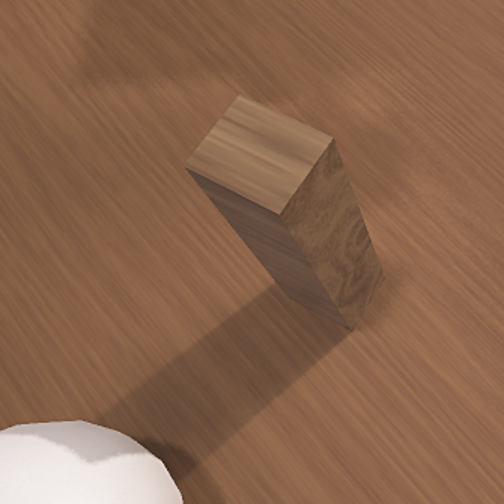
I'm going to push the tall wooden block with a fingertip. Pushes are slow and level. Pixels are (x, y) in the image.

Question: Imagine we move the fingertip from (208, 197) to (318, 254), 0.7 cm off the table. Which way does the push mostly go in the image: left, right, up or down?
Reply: right

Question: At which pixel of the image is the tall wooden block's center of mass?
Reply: (306, 234)

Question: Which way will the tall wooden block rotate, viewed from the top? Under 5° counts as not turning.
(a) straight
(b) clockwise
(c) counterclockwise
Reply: b
